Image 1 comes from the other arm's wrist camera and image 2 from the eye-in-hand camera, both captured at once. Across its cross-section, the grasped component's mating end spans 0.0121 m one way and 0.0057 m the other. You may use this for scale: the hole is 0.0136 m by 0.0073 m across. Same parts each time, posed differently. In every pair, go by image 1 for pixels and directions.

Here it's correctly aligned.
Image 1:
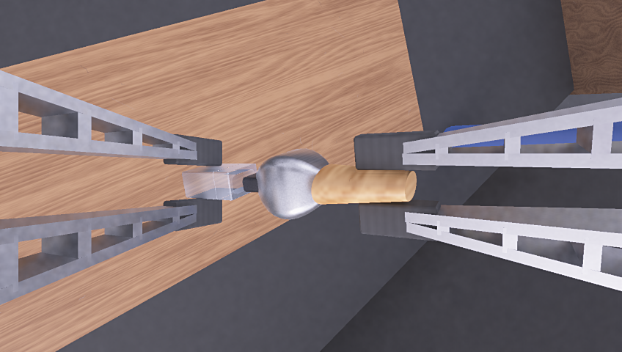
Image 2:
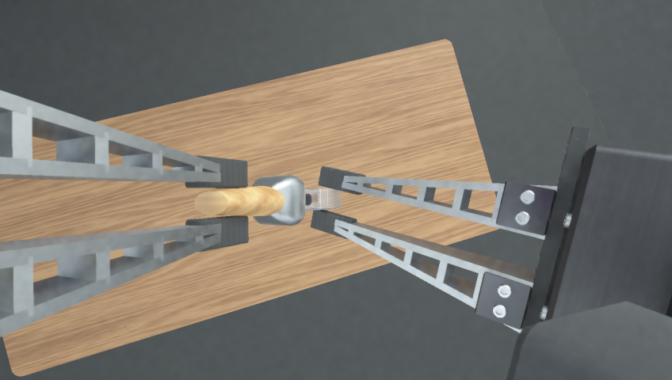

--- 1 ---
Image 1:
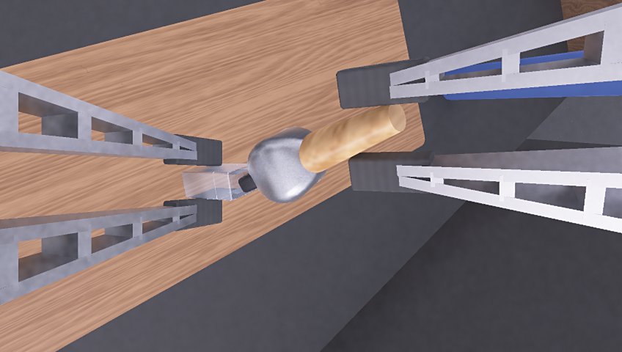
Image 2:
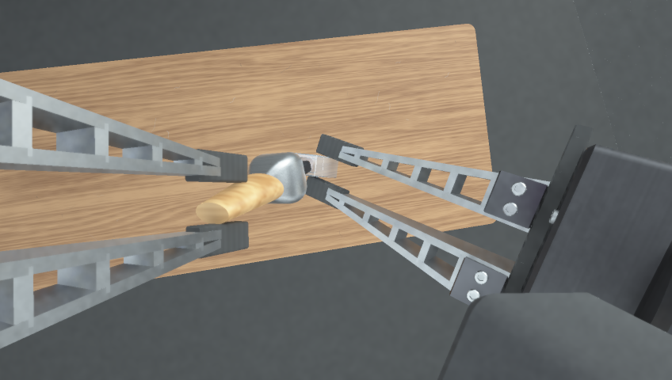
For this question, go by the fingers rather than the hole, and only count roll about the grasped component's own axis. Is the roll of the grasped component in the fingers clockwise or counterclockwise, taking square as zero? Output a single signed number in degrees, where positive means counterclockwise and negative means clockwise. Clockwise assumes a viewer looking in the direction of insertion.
0

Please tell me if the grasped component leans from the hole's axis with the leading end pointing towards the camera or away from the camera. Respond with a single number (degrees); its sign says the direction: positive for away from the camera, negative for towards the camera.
7

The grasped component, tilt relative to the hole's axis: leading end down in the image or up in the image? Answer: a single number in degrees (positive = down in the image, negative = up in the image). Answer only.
19
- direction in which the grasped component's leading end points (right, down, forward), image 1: [-0.78, 0.31, 0.54]

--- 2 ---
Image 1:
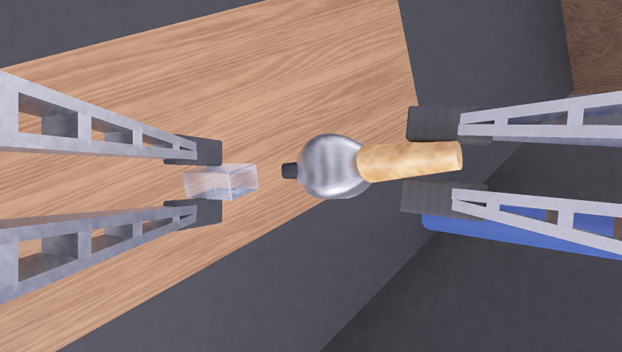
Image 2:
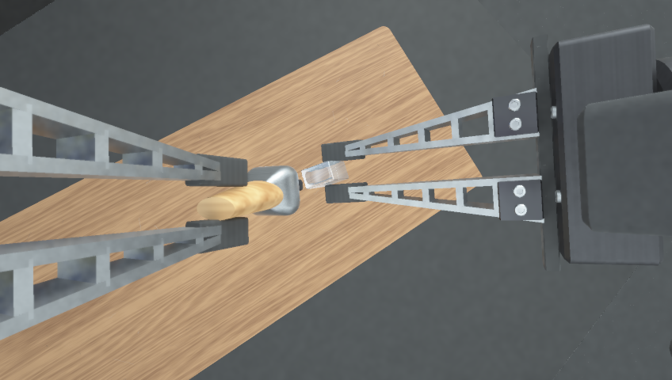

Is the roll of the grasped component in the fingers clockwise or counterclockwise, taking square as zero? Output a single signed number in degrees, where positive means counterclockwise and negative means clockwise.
0

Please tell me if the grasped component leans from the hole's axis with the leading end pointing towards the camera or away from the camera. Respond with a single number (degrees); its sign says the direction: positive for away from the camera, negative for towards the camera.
1

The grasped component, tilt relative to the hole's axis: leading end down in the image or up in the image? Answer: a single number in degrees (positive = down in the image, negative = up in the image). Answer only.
5
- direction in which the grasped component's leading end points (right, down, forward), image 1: [-0.87, 0.07, 0.49]

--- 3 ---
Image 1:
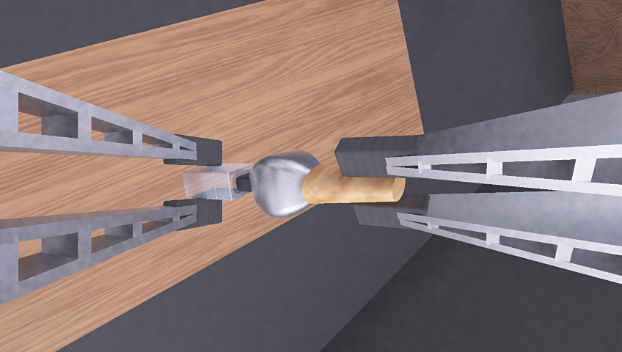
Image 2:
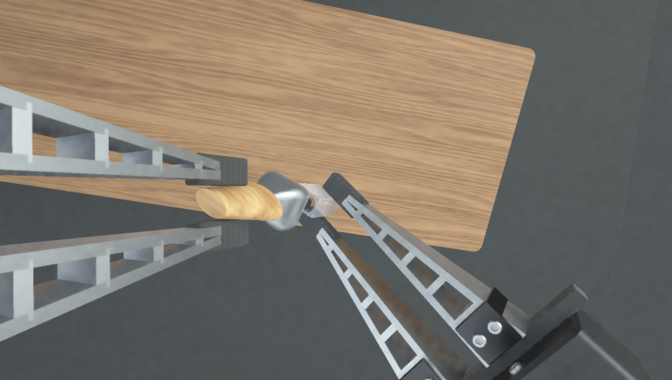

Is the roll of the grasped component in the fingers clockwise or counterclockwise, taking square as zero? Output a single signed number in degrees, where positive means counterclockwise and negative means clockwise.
-29

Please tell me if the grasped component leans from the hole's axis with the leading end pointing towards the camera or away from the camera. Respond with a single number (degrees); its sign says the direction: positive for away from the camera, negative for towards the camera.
0

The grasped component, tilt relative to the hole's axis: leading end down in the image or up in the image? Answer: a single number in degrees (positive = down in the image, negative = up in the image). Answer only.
0
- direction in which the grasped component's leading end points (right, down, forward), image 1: [-0.88, -0.02, 0.48]
